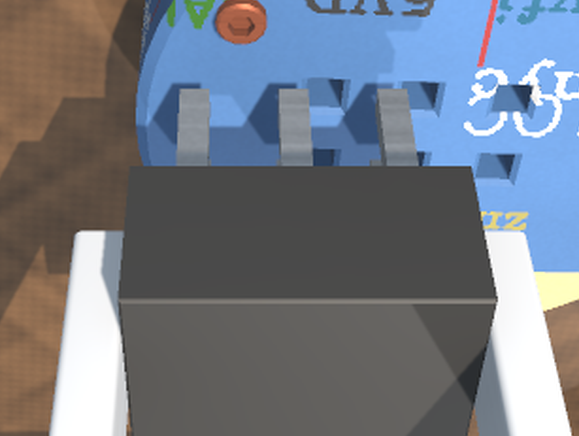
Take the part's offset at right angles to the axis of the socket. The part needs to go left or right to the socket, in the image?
Right
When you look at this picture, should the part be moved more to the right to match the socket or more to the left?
right
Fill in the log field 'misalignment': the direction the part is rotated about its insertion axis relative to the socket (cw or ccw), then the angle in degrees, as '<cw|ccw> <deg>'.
ccw 2
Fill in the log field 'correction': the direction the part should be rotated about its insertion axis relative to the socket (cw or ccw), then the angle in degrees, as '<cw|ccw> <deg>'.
cw 2
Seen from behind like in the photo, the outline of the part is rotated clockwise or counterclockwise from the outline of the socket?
counterclockwise
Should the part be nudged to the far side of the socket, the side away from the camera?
Yes
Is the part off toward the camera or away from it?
toward
